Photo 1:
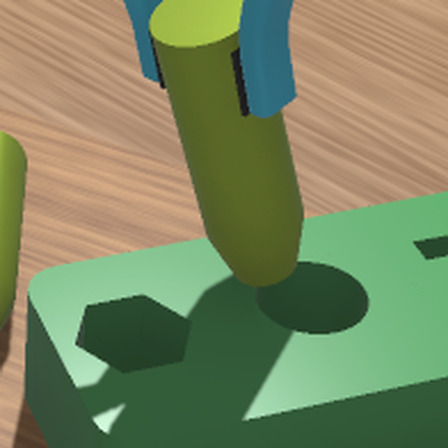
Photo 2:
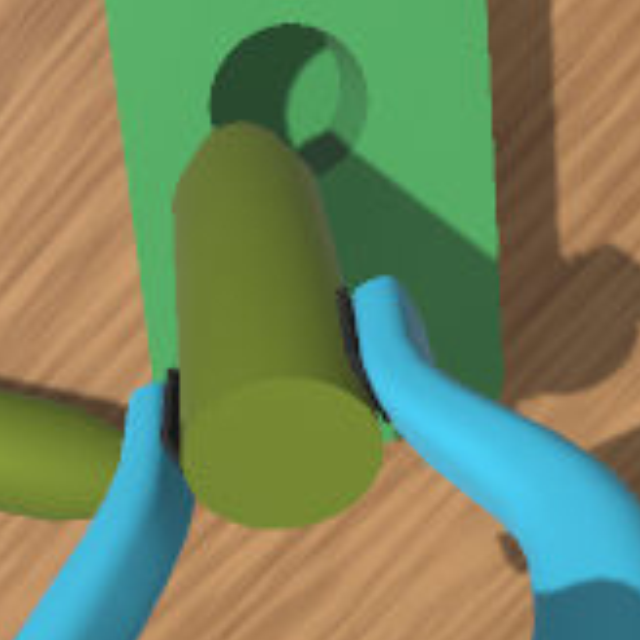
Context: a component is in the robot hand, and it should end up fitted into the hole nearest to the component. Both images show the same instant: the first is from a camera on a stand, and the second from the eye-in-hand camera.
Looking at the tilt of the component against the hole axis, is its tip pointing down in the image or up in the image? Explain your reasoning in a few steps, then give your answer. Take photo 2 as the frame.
Tip at (240, 163)
50 mm back along its center line: (260, 304)
If it were straight, that would be at (275, 219)
The difference has a component of 88.5 px down in the image
At about 5.91 px/mm, that's 88.5 / 5.91 = 15.0 mm
Its back end leans asin(15.0 / 50) = 17° that way, so its tip points up in the image
=> Up
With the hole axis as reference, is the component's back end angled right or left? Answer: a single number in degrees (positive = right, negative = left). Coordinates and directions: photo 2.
-2
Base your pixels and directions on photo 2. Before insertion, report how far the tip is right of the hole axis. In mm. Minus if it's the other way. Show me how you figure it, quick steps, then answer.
Tip at (240, 163), hole at (289, 104)
Gap along the axis ≈ 5.3 mm
Pushed straight in, it lands at (237, 159)
Its miss has a component of 51.2 px left
Scale that way ≈ 4.85 px/mm
Offset = 51.2 / 4.85 = 10.6 mm
=> -10.6
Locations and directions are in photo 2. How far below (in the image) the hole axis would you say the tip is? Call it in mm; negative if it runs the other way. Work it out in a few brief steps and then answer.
Tip at (240, 163), hole at (289, 104)
Gap along the axis ≈ 5.3 mm
Pushed straight in, it lands at (237, 159)
Its miss has a component of 53.8 px down in the image
Scale that way ≈ 4.83 px/mm
Offset = 53.8 / 4.83 = 11.1 mm
=> 11.1
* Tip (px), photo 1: (265, 264)
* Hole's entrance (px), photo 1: (311, 297)
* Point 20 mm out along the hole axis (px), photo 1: (321, 242)
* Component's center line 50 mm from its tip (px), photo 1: (231, 127)
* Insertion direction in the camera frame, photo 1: [-0.01, 0.70, 0.71]
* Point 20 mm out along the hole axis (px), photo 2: (305, 118)
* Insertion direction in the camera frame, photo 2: [-0.09, -0.25, 0.96]
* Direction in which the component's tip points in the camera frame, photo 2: [-0.05, -0.53, 0.85]
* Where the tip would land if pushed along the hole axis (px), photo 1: (263, 278)
